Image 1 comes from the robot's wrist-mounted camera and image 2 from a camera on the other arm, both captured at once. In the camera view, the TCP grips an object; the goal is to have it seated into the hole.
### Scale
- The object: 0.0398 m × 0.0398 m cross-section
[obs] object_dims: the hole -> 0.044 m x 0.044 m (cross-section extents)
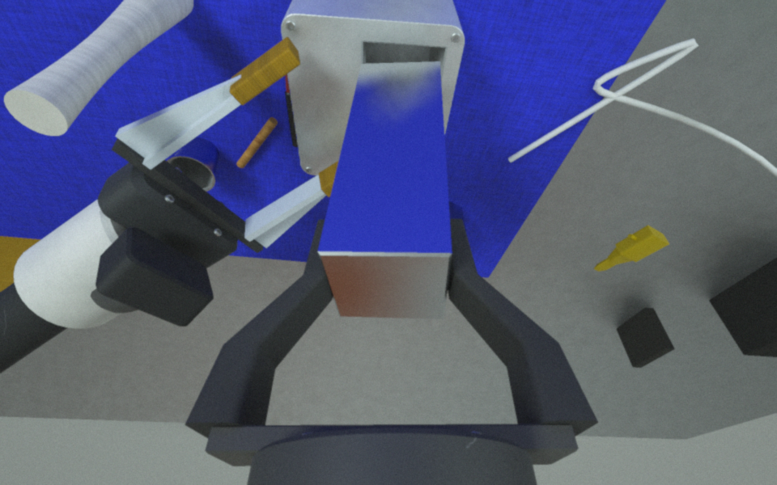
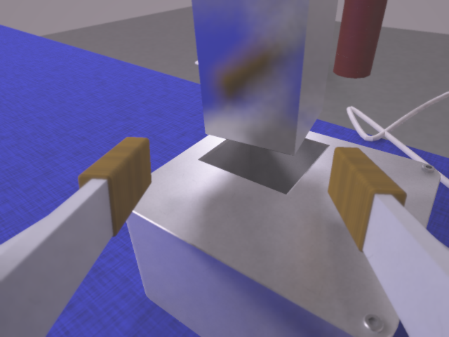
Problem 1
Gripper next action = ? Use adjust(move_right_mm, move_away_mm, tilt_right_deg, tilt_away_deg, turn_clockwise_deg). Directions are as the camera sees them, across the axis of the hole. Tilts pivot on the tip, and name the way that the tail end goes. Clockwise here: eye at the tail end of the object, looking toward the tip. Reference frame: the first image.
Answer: adjust(-0.1, 0.6, 4, 0, 7)
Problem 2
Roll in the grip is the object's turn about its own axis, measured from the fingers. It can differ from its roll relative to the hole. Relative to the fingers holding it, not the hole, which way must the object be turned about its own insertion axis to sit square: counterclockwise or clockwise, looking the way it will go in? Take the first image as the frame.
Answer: Clockwise
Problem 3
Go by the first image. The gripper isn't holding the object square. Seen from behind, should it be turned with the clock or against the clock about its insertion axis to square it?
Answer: It should be turned with the clock.
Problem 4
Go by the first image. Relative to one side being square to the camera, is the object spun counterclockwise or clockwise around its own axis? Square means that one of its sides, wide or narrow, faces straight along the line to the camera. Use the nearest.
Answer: counterclockwise
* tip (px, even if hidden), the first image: (401, 98)
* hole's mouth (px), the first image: (400, 85)
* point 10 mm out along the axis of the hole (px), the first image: (401, 94)
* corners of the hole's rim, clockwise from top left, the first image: (362, 42), (445, 48), (432, 121), (361, 117)
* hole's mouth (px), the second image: (265, 152)
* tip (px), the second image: (266, 122)
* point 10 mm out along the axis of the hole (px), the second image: (266, 133)
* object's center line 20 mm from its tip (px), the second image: (267, 80)
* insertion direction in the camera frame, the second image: [0.02, 0.82, 0.57]
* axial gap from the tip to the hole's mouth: 15.4 mm
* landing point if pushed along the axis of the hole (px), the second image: (264, 151)
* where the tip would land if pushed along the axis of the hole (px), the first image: (400, 84)
